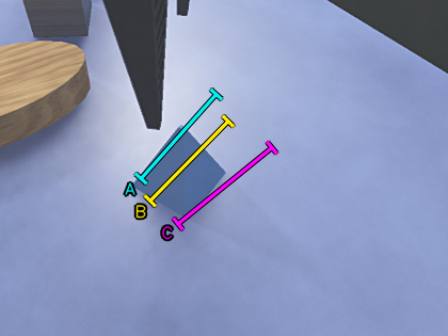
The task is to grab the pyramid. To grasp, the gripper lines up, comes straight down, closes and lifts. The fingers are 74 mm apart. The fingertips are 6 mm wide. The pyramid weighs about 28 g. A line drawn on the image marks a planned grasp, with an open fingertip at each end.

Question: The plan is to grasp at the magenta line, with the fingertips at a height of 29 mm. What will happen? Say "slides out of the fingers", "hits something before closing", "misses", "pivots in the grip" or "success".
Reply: misses
